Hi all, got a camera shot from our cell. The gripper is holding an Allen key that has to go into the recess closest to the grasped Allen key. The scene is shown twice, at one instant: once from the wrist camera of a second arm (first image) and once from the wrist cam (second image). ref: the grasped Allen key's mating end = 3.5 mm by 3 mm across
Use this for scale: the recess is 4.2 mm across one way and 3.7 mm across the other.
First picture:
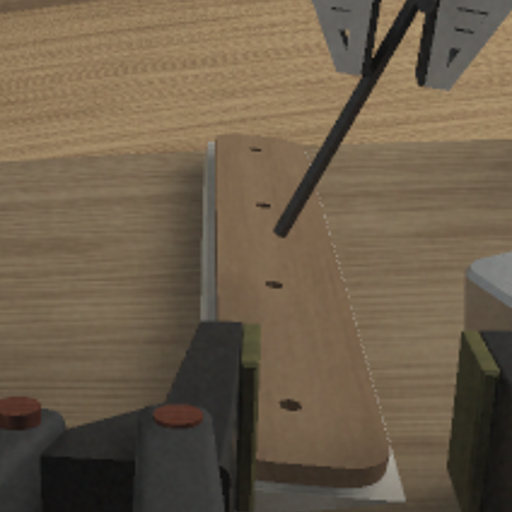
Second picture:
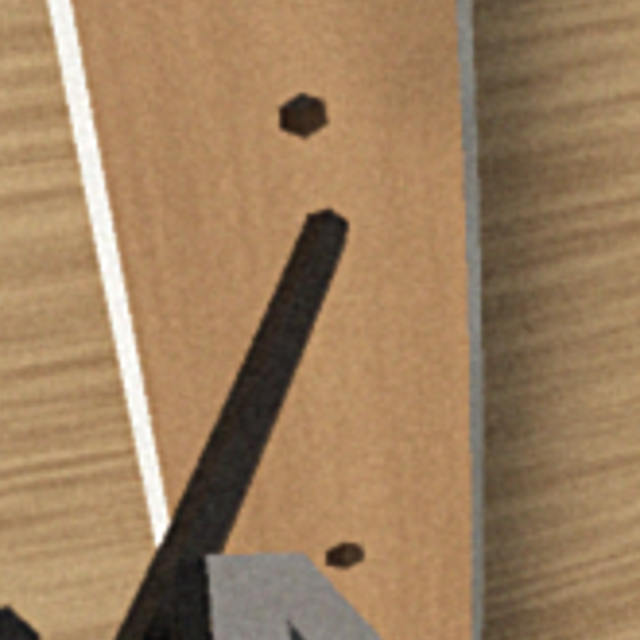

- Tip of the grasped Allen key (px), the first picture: (279, 233)
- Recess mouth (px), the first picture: (274, 284)
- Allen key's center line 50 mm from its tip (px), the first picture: (398, 29)
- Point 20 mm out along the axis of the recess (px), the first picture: (287, 195)
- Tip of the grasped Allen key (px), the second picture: (327, 226)
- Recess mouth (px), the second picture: (303, 115)
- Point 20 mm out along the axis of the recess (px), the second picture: (339, 286)
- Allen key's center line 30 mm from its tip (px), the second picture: (208, 509)
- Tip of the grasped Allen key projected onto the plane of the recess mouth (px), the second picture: (309, 141)
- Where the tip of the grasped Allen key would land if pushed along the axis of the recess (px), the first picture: (272, 280)
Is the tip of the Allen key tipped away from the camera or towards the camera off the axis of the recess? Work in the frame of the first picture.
Away
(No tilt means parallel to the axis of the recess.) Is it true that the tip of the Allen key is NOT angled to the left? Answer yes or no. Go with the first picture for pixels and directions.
no
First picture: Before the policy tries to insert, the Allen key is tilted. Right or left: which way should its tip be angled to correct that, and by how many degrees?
Right, 20 degrees
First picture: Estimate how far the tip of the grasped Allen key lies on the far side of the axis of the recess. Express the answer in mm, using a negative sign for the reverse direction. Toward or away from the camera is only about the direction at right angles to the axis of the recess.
+2.3
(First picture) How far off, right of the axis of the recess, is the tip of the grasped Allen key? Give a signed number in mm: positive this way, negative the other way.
-0.5
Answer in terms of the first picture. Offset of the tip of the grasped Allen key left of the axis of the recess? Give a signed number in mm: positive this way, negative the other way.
+0.5
